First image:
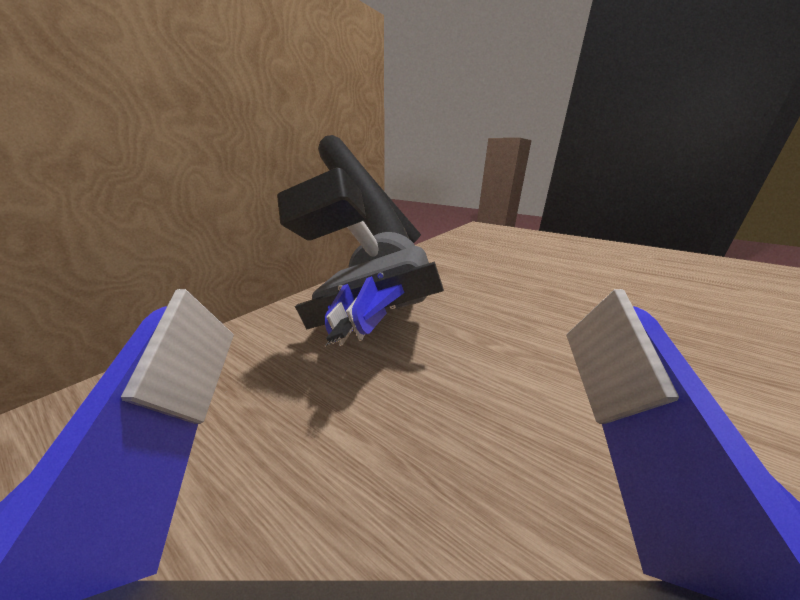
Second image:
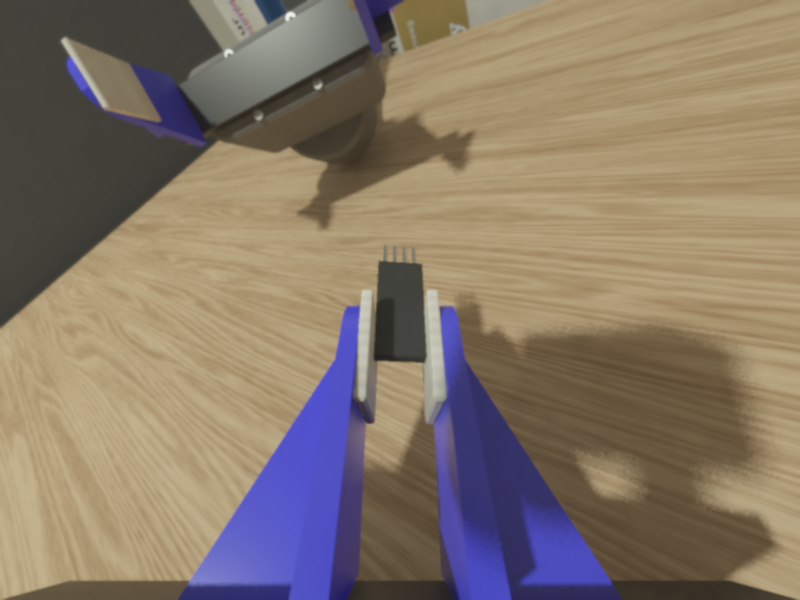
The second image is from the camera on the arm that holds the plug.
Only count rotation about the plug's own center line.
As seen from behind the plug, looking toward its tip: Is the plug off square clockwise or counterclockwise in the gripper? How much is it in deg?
Clockwise, 6°
